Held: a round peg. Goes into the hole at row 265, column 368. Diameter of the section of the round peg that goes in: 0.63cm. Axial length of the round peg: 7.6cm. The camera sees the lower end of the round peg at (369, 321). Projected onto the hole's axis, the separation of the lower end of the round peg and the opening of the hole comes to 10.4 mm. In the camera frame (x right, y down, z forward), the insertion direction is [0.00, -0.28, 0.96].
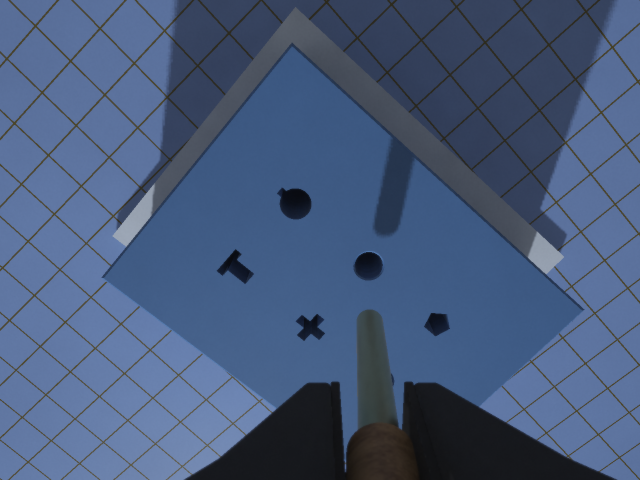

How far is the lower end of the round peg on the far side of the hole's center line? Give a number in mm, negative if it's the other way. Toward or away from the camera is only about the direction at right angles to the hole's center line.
+10.1

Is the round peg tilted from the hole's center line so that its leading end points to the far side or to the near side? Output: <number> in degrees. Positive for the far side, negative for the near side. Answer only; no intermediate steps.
+6

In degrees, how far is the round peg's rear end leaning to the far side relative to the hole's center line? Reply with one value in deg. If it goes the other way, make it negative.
-6

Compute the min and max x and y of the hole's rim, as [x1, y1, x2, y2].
[354, 252, 382, 279]

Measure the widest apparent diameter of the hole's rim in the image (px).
28

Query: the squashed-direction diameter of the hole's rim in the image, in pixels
26

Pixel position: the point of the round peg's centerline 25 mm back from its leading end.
(373, 365)

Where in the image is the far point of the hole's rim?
(371, 278)

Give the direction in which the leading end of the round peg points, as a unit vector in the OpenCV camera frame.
[0.06, -0.19, 0.98]

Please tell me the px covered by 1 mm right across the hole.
4.0

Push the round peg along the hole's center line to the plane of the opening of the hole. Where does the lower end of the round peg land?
(366, 304)
